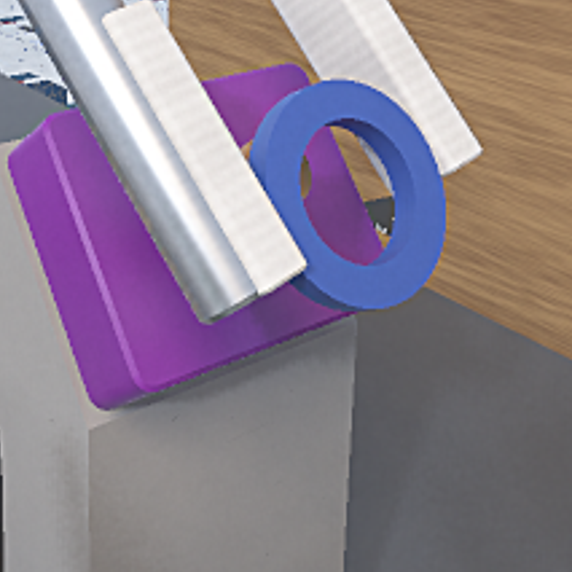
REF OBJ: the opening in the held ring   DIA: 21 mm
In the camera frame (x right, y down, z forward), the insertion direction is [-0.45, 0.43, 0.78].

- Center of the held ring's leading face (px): [339, 196]
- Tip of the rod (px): [279, 168]
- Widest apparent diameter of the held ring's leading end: 229 px
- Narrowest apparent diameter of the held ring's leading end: 171 px
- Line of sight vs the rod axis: 40.6°
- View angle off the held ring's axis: 41.2°
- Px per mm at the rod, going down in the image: 6.7
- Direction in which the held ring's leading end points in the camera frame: [-0.49, 0.29, 0.82]
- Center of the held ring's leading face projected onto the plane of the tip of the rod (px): [305, 214]
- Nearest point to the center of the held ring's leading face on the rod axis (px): [311, 148]

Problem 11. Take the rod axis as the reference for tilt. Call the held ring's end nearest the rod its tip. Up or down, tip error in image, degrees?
Up 8.3°

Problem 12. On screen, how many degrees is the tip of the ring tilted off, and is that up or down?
8.3°, up

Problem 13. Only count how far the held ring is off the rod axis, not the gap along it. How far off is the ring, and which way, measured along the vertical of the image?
8 mm toward the bottom

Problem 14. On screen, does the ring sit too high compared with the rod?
No
